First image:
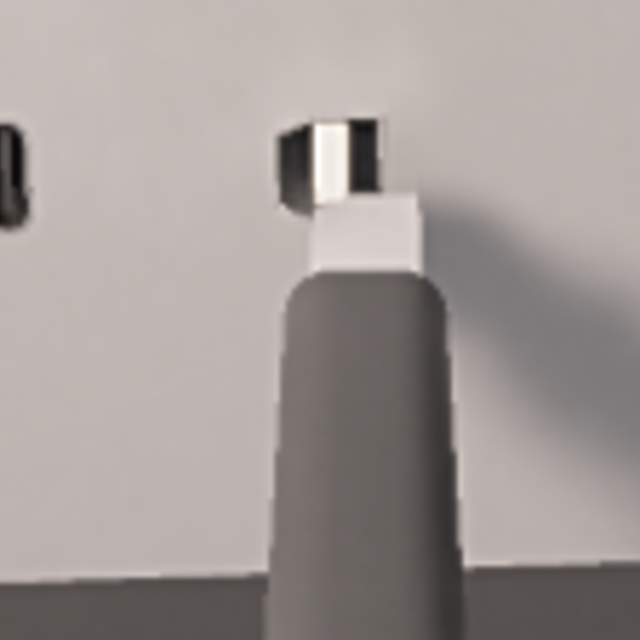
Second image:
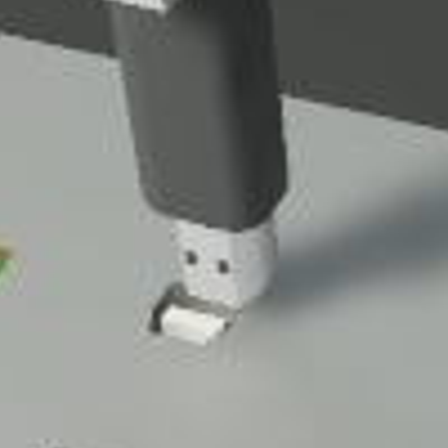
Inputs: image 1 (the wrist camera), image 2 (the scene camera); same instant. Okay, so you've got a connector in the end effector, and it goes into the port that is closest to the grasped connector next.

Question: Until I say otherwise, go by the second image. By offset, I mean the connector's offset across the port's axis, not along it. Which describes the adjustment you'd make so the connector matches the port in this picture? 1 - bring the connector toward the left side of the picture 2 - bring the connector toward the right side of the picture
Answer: 1
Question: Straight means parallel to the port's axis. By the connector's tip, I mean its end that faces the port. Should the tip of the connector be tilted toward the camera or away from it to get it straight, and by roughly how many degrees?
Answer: Toward the camera, 3°
